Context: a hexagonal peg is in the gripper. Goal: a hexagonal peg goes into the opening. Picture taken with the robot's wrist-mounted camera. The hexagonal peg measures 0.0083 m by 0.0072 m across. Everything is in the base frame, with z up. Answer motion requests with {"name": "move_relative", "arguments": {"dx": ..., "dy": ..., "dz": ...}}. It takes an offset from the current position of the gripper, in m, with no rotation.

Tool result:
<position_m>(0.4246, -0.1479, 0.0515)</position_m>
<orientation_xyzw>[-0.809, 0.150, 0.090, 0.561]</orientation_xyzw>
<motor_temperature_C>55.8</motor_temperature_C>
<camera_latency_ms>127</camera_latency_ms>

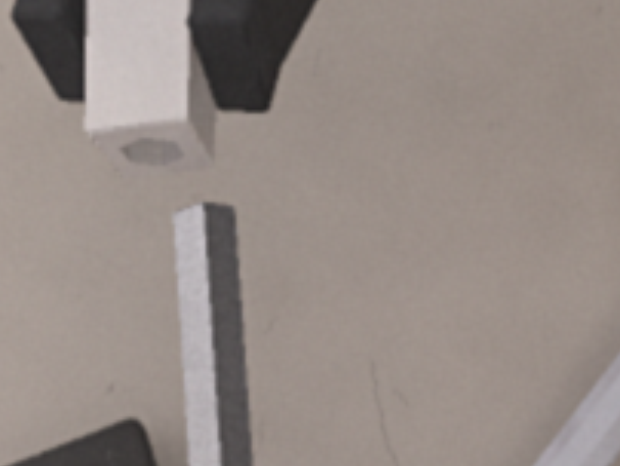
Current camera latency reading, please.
127 ms
